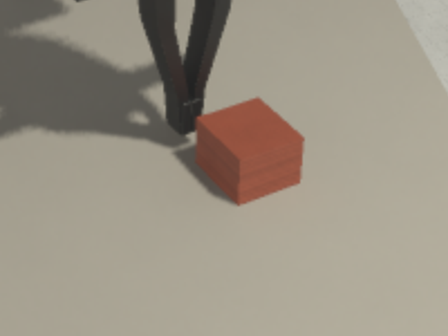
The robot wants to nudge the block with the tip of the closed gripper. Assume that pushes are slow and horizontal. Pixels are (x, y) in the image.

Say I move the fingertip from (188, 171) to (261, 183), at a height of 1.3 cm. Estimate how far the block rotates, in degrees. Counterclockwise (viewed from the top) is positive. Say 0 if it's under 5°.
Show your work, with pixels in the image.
In the image, it goes mostly right.
The center of mass is at (248, 150).
The push's line passes below the center of mass.
Pushing right, below the center of mass, turns it counterclockwise.
Answer: 33
